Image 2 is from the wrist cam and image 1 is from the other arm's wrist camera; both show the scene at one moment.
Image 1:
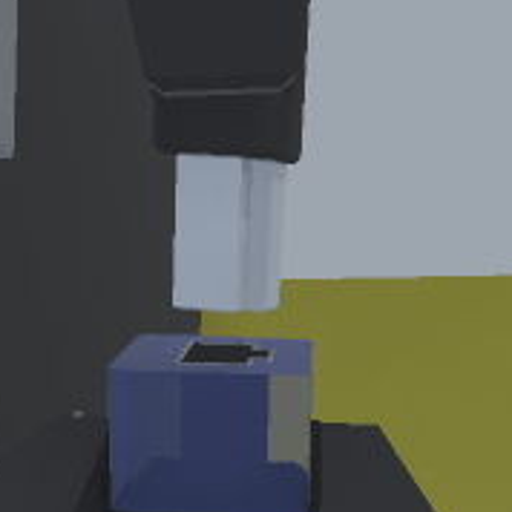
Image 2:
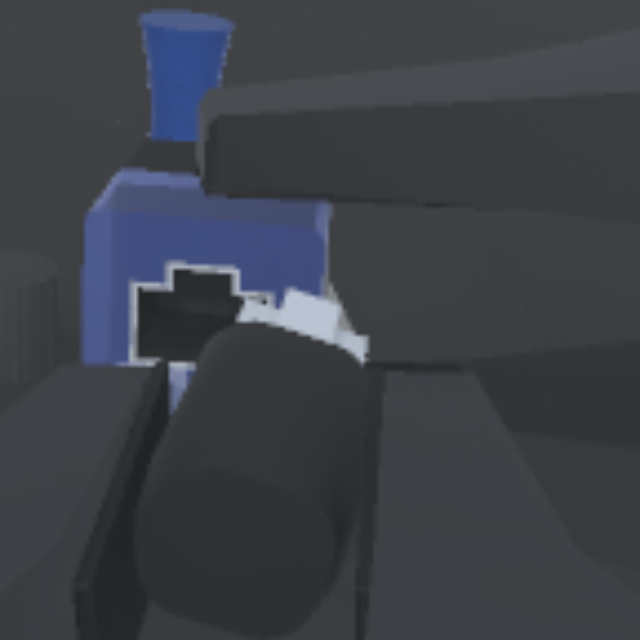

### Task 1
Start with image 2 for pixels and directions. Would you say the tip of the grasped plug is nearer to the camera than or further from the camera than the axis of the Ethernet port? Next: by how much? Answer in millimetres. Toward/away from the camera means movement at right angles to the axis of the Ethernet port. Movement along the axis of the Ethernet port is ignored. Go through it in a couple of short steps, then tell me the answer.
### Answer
Image 2: tip at [297, 349], Ethernet port at [201, 328]
Image 1: tip at [222, 306], Ethernet port at [218, 353]
Let g be the gap along the axis, d the offset away from image 2's camera, and s the offset to the right in image 2
s ≈ 9.2 mm
In image 2 it looks -1.0 mm out along the axis: 0.35 g + 0.93 d - 0.08 s = -1.0
In image 1 it looks 4.9 mm out along the axis: 0.98 g + 0.05 d - 0.18 s = 4.9
Solving: g = 6.8 mm, d = -2.9 mm
So: 2.9 mm nearer
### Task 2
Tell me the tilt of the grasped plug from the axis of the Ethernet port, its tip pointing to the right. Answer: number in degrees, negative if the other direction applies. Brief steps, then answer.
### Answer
Tip at [297, 349]
30 mm back along its center line: [259, 475]
If it were straight, that would be at [275, 488]
The difference has a component of 18.3 px to the left
At about 13.6 px/mm, that's 18.3 / 13.6 = 1.3 mm
Its back end leans asin(1.3 / 30) = 2° that way, so its tip points to the right
So: 2
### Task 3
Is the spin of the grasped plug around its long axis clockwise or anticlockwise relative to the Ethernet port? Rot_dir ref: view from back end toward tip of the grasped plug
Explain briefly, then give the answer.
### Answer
Across its tip, its midline runs from [236, 330] to [356, 369]
Matched to the Ethernet port, that would run from [234, 343] to [359, 356]
So it's rolled about 13° clockwise
So: clockwise
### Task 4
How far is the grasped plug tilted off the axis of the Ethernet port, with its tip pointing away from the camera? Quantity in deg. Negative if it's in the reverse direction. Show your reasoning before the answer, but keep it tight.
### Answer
Tip at [297, 349]
30 mm back along its center line: [259, 475]
If it were straight, that would be at [275, 488]
The difference has a component of 8.4 px nearer to the camera
At about 12.18 px/mm, that's 8.4 / 12.18 = 0.7 mm
Its back end leans asin(0.7 / 30) = 1° that way, so its tip points further from the camera
So: 1
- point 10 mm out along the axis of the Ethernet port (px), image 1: [219, 266]
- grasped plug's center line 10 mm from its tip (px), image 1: [226, 208]
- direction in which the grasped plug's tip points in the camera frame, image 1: [-0.06, 0.97, 0.24]
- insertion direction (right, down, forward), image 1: [-0.03, 0.96, 0.28]
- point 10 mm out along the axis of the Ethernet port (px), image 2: [188, 365]
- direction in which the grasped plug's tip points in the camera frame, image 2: [0.01, -0.36, 0.93]
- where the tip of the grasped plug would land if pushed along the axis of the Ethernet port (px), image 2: [300, 325]
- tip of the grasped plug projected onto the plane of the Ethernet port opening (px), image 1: [221, 369]
